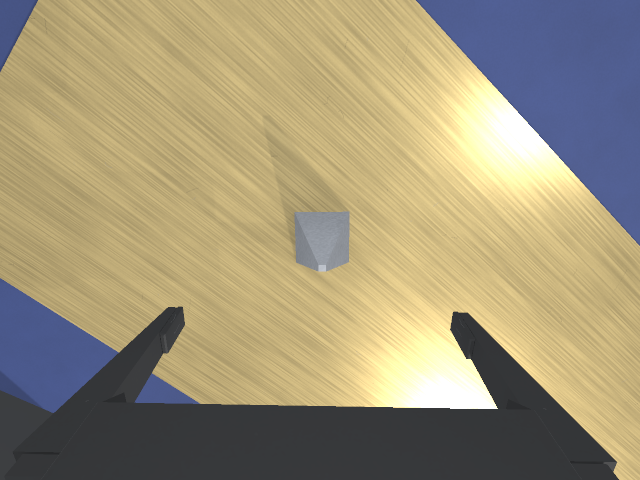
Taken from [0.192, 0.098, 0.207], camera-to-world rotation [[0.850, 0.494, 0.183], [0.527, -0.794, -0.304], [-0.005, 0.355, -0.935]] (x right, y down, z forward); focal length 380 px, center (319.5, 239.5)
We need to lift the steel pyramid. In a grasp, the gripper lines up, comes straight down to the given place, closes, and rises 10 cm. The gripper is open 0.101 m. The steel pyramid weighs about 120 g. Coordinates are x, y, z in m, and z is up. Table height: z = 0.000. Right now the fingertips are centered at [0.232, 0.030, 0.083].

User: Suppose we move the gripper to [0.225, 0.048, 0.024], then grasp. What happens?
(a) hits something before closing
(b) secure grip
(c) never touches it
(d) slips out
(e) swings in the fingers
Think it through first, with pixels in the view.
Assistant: Open fingertips: [225, 221] and [425, 224]
Their height above the table: 0.024 m
Way in: clear.
Between the pads: nothing. They close 0.005 m to the side of it.
Answer: c

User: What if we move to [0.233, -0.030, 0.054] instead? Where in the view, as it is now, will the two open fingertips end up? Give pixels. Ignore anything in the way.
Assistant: [155, 373] and [358, 377]

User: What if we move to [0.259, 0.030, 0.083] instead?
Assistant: [246, 347] and [503, 351]
